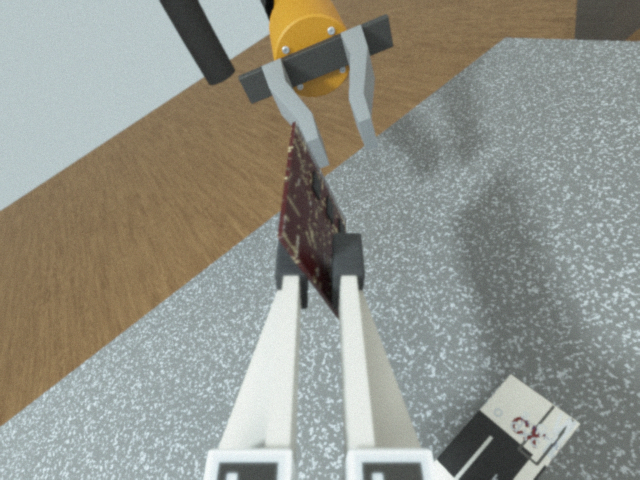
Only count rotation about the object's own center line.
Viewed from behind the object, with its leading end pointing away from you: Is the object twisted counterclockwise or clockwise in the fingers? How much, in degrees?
22° counterclockwise

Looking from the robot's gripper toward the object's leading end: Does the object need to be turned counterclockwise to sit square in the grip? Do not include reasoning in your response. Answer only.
No

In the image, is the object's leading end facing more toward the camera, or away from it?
Away
